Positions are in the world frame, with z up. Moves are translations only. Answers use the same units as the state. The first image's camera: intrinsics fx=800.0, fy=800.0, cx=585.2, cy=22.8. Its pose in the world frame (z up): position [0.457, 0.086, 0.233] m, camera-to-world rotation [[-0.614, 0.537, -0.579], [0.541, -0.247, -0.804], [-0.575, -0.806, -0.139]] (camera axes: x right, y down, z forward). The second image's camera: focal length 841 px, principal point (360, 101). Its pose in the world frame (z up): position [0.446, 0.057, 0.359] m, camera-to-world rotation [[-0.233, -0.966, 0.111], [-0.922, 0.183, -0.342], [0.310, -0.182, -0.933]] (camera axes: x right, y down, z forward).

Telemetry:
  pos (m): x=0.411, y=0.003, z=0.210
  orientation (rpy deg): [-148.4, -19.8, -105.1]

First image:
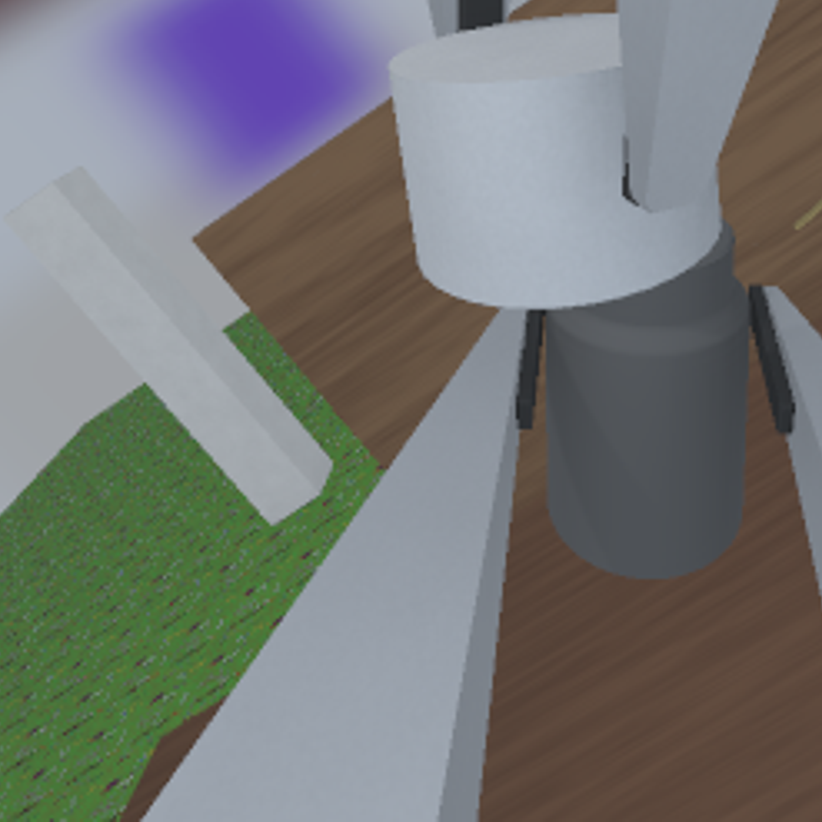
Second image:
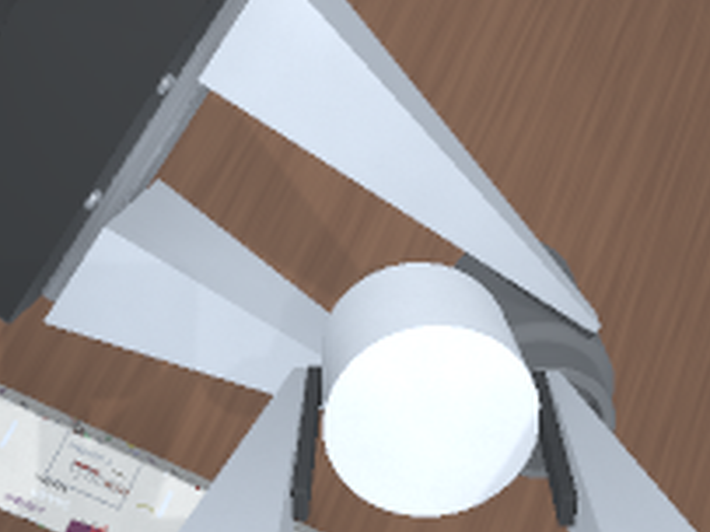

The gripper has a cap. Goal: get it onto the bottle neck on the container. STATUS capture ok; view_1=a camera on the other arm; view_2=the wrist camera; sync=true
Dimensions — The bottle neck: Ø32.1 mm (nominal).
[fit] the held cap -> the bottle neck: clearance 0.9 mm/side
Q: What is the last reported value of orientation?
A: [-148.4, -19.8, -105.1]

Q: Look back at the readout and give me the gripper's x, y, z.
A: x=0.411, y=0.003, z=0.210

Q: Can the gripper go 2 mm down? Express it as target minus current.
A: x=0.000, y=0.000, z=-0.002
